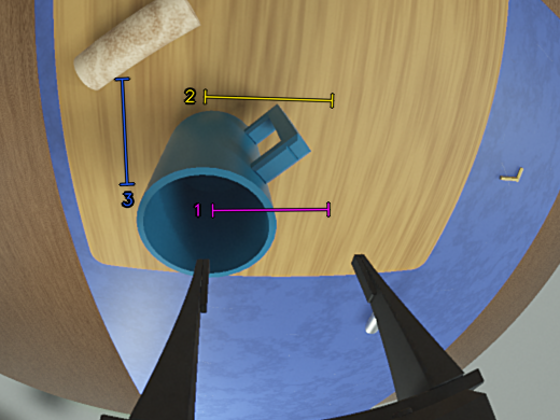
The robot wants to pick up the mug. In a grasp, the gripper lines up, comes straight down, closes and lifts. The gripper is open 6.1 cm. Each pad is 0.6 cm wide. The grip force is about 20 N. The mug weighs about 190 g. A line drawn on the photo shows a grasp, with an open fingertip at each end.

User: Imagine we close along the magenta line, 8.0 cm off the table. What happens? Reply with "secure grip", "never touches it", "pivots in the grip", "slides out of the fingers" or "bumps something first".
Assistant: secure grip
